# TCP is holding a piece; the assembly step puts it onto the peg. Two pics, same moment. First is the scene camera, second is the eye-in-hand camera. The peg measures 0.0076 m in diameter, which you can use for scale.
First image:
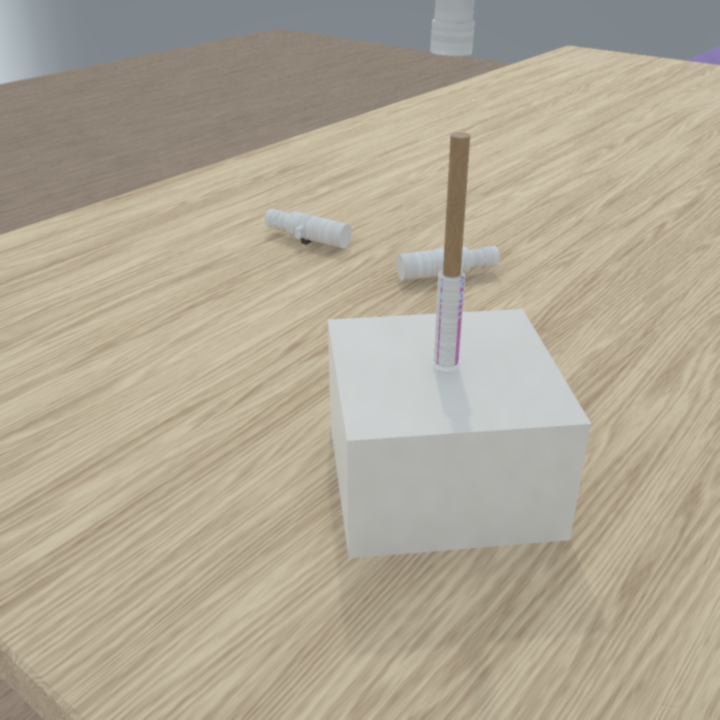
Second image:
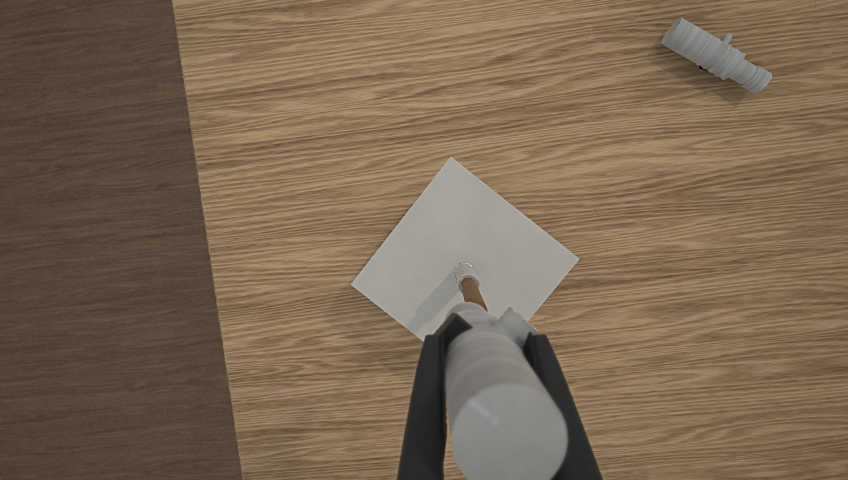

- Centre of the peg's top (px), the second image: x=477, y=310
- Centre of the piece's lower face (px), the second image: x=467, y=324
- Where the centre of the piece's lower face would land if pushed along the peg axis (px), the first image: x=446, y=136
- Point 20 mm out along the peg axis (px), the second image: x=481, y=324
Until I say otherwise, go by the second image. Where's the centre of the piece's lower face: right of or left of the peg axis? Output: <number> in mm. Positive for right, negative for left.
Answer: -5
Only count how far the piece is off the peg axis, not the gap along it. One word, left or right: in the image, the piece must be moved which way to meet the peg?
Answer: right
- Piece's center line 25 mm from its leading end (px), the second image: x=476, y=349
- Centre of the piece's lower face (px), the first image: x=451, y=52
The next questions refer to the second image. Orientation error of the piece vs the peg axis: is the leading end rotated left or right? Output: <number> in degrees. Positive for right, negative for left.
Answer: -2
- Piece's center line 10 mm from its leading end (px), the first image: x=453, y=22
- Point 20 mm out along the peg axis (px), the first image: x=463, y=80
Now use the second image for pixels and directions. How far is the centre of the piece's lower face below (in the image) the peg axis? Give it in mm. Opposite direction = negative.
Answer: -2
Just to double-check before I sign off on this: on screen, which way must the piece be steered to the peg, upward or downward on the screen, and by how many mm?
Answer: Downward, 2 mm
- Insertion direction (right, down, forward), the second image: [0.04, -0.07, 1.00]
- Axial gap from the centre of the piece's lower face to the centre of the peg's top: 30 mm
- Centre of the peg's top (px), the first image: x=460, y=134
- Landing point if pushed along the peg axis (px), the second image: x=462, y=304
